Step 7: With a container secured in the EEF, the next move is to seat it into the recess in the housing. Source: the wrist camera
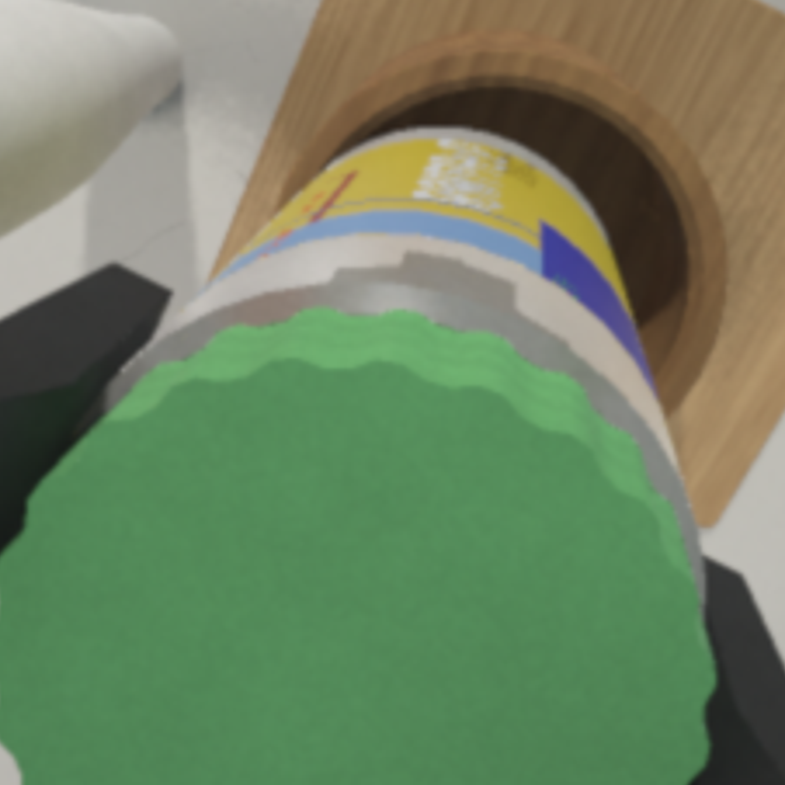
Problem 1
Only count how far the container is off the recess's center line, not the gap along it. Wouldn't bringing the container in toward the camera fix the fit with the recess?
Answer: Yes
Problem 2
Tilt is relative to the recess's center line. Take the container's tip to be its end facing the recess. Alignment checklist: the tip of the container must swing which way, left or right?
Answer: left
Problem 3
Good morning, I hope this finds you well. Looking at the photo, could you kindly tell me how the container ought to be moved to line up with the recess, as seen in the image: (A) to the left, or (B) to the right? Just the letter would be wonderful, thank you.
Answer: B
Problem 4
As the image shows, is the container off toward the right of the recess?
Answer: No
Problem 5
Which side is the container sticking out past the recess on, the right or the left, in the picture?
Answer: left
